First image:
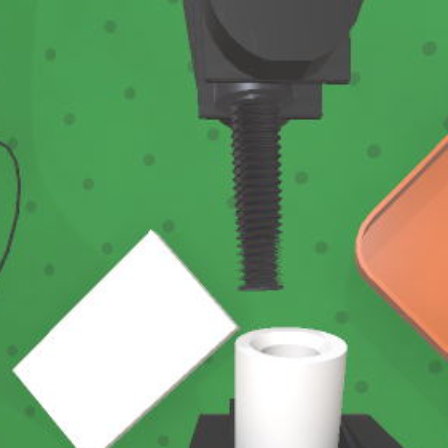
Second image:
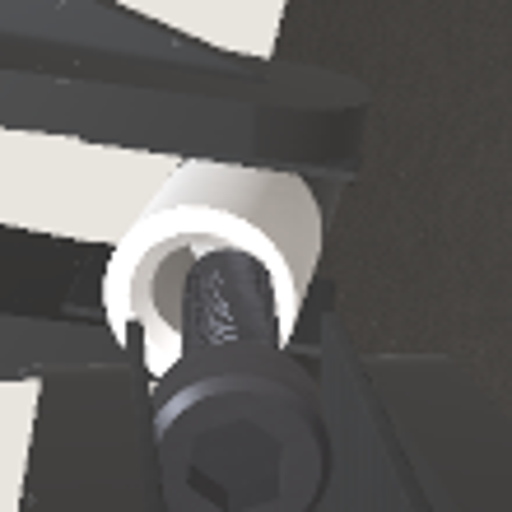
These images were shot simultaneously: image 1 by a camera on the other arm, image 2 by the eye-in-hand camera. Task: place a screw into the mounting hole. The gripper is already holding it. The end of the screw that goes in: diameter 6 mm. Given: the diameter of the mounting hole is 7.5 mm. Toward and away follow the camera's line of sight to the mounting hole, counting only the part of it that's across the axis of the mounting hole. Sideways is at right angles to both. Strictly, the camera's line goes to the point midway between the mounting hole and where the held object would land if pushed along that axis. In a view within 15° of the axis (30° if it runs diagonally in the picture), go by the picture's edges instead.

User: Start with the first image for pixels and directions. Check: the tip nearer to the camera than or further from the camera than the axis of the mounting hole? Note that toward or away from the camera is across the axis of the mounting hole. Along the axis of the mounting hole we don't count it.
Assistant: further

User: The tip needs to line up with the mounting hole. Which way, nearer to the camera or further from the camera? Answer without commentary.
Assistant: nearer

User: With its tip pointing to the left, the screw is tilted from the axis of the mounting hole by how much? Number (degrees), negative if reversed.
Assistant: -3

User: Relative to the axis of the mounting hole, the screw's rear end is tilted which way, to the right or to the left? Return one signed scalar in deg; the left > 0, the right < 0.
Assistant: 3

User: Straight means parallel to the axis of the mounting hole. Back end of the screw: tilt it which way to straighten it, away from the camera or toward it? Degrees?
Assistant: Toward the camera, 10°

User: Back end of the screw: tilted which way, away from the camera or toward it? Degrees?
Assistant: Away from the camera, 10°

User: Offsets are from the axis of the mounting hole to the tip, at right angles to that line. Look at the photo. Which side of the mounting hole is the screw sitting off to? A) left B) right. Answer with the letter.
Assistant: A
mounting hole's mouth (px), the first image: [290, 343]
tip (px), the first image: [260, 289]
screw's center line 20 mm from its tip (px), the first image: [255, 114]
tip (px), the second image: [227, 288]
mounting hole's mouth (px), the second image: [198, 299]
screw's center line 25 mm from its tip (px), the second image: [236, 454]
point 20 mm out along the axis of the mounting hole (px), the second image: [133, 418]
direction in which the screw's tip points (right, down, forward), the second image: [0.10, -0.33, 0.94]
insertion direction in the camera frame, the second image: [0.28, -0.34, 0.90]
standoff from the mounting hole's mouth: 6.1 mm
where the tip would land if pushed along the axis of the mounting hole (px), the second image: [243, 258]
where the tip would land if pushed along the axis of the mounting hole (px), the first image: [259, 336]

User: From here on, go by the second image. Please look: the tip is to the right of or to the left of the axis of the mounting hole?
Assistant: right

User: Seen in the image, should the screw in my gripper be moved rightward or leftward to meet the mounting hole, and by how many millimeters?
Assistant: Leftward, 1.4 mm
